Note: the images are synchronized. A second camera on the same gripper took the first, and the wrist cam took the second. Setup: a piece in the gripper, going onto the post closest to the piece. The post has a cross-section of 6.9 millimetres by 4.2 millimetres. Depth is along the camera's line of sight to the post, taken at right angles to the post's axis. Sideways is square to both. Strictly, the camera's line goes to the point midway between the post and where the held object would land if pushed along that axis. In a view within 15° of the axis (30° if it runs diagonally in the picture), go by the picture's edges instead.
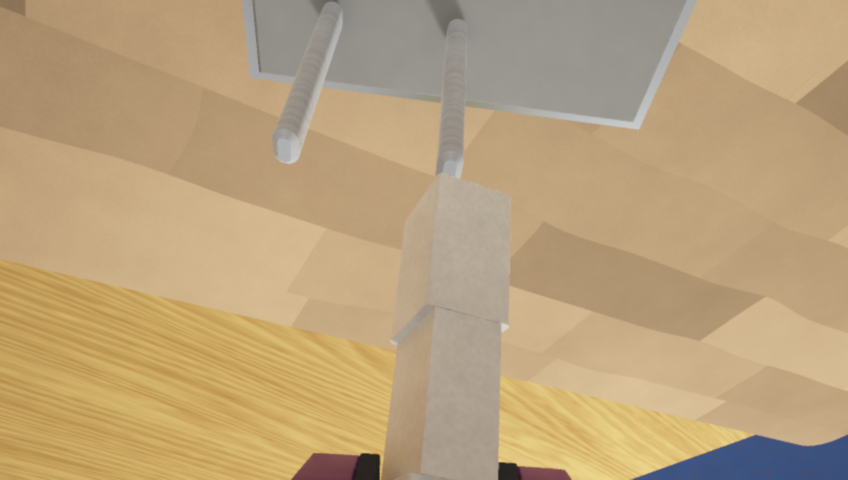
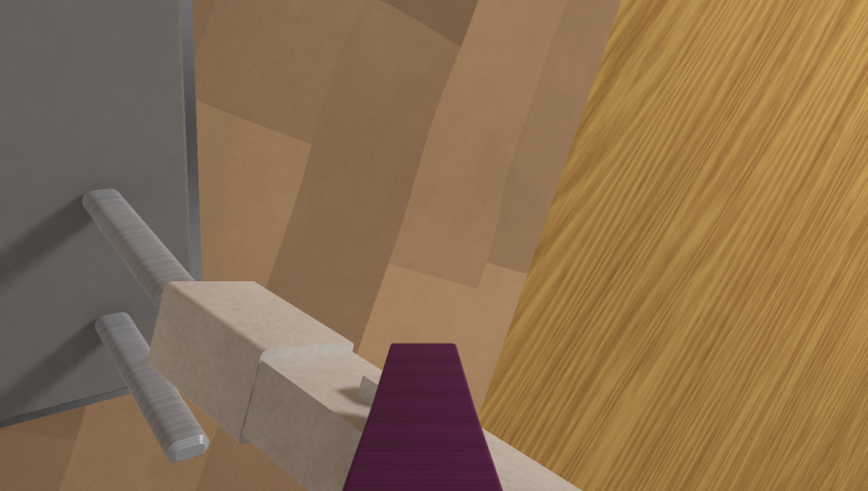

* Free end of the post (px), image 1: [449, 171]
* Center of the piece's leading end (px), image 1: [456, 208]
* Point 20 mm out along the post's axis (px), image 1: [444, 263]
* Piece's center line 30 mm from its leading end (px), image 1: [441, 401]
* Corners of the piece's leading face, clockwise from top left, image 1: [439, 170], [513, 194], [470, 241], [404, 221]
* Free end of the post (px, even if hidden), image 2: [183, 303]
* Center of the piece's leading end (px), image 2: [203, 320]
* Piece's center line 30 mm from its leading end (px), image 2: [350, 427]
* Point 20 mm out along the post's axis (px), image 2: [236, 370]
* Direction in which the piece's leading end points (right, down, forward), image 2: [-0.73, -0.33, 0.60]
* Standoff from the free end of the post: 8.5 mm
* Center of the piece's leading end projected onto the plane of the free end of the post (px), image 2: [182, 294]
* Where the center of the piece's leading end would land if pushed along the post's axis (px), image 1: [457, 172]

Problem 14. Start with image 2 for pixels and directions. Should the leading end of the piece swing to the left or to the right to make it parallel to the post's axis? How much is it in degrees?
Right, 10°

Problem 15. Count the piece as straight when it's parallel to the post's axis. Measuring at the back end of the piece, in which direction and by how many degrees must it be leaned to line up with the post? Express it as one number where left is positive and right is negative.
+10°

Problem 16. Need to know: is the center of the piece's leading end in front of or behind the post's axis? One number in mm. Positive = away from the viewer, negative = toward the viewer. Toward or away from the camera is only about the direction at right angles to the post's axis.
-1.2

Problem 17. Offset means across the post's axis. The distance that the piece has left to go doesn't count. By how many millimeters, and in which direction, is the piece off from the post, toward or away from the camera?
1.2 mm toward the camera

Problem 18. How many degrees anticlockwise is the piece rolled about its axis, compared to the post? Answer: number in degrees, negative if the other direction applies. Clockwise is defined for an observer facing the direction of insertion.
-16

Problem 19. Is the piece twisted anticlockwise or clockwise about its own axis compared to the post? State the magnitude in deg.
Clockwise, 16°

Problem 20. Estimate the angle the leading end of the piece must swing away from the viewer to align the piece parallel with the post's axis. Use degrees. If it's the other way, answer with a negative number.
6

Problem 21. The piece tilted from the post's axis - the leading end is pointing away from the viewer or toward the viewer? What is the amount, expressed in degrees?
Toward, 6°

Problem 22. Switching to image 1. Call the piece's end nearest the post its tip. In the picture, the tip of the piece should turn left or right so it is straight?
left

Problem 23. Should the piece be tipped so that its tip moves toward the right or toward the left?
Its tip should move toward the left.
